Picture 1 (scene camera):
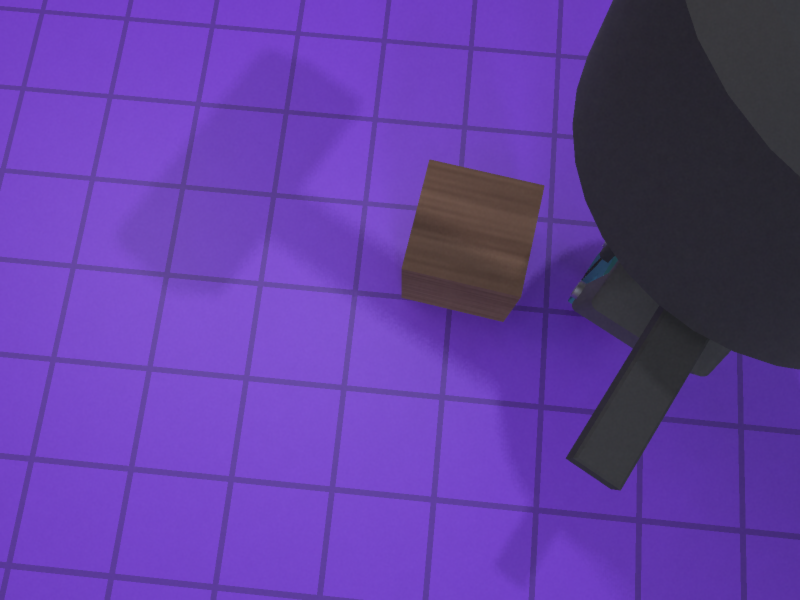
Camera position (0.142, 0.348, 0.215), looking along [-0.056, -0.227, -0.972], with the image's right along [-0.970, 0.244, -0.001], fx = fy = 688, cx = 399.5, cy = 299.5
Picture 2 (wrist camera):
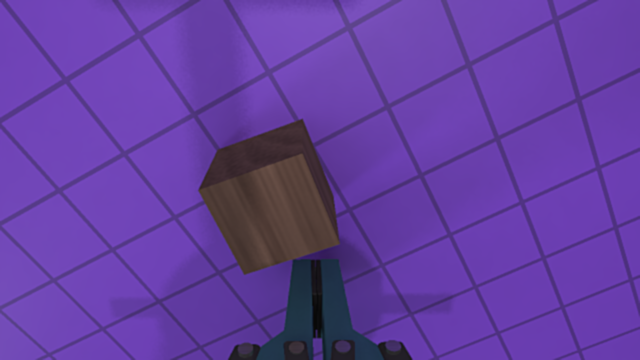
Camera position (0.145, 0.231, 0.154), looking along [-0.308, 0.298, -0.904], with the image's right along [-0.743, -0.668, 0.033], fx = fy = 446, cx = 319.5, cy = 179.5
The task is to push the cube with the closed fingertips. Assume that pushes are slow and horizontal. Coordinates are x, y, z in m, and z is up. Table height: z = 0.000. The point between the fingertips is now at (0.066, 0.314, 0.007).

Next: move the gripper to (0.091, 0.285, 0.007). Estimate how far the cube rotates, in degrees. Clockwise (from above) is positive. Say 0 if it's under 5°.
-14

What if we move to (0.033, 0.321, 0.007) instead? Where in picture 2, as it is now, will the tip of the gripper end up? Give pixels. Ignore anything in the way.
(362, 330)

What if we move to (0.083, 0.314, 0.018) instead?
(282, 276)

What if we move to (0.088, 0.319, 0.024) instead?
(261, 286)

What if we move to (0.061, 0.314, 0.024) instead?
(326, 316)

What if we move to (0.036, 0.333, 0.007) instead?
(338, 341)

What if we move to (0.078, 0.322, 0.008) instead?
(280, 278)
